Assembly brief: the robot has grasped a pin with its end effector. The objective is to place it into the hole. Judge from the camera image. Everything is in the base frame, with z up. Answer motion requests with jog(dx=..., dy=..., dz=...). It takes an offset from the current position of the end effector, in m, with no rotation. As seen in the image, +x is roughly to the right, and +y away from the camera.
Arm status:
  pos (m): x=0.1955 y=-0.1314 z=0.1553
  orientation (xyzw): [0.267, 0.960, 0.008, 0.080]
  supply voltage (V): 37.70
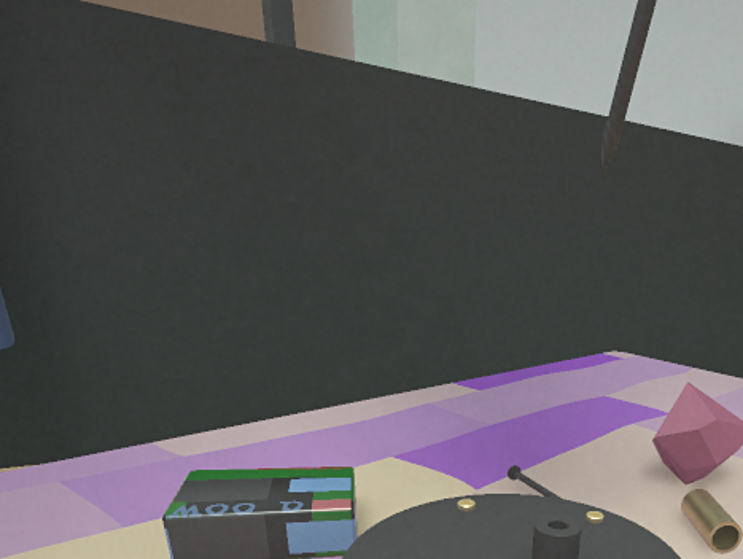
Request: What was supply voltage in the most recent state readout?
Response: 37.70 V
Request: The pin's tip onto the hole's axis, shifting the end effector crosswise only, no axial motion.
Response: jog(dx=-0.0019, dy=0.0019, dz=0.0000)
